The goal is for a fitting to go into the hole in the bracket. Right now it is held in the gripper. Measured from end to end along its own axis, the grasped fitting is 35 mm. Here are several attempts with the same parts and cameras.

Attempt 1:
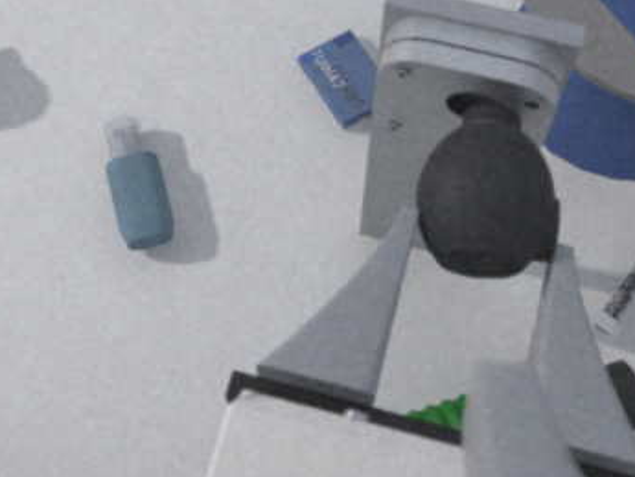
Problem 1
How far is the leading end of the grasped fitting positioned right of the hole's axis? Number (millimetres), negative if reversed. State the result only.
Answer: 4.1
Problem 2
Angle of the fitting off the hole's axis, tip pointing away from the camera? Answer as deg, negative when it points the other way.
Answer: -0.3

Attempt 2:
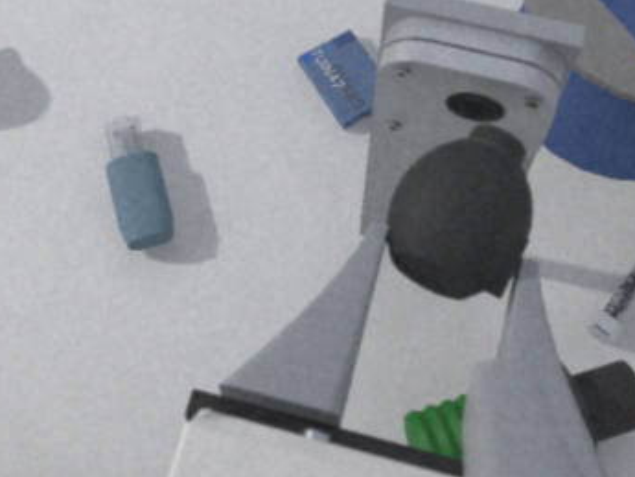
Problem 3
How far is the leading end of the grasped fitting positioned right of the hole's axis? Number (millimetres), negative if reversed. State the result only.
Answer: 6.7
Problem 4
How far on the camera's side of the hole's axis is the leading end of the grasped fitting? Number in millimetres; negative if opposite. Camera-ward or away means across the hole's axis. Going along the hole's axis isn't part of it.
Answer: 2.6

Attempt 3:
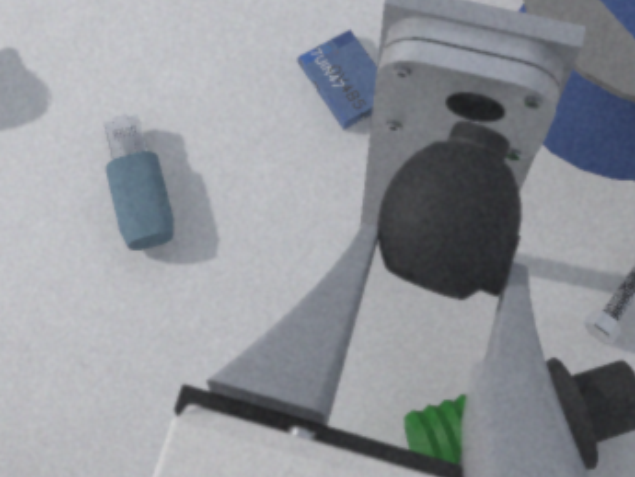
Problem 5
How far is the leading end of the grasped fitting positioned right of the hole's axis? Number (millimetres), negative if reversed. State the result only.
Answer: 2.8
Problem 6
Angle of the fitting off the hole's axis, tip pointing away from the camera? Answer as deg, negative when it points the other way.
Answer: -10.6
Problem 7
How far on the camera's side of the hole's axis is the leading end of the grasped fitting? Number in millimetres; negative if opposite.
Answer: 5.1
